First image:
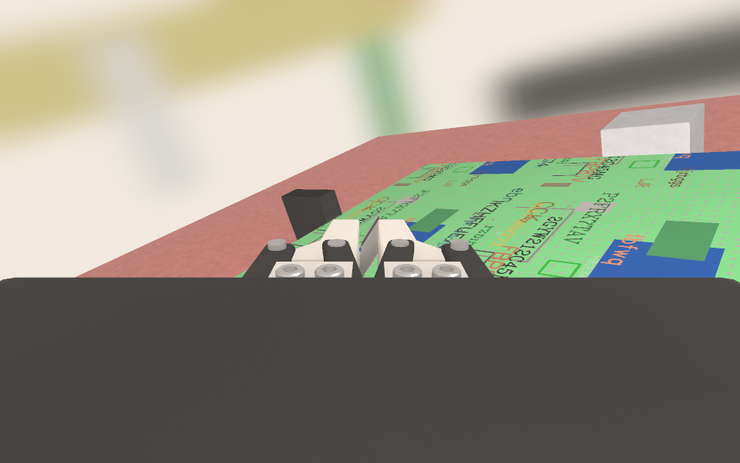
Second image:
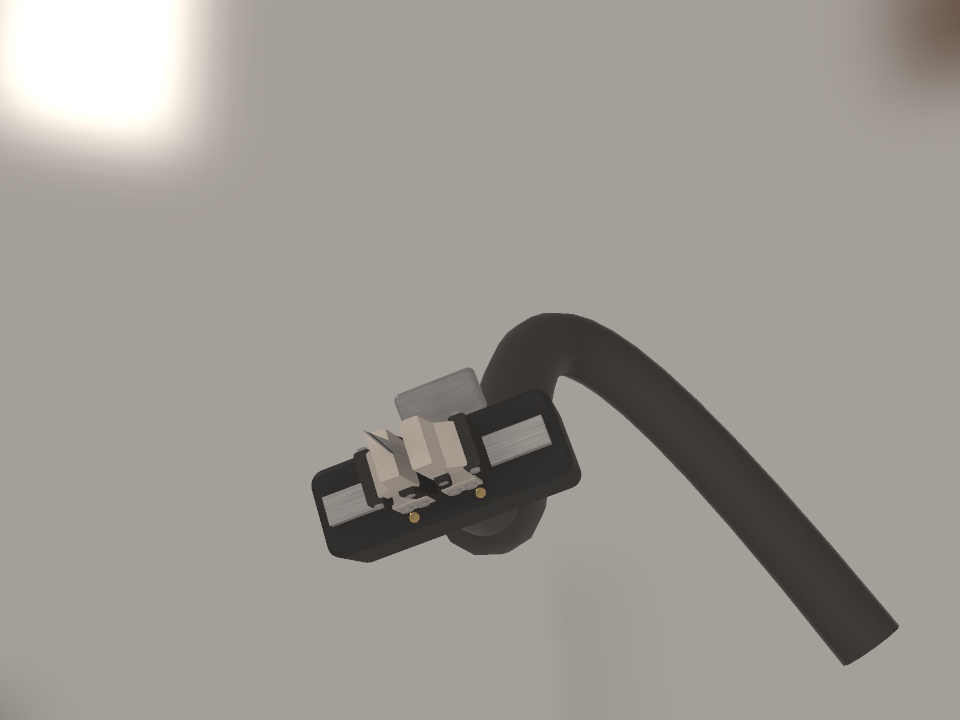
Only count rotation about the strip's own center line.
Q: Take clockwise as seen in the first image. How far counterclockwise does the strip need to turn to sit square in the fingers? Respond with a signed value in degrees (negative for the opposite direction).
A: 31.2
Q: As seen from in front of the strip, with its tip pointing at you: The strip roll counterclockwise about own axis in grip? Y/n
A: yes
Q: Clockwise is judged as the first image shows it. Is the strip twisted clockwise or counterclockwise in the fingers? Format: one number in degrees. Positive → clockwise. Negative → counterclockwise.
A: 31.2
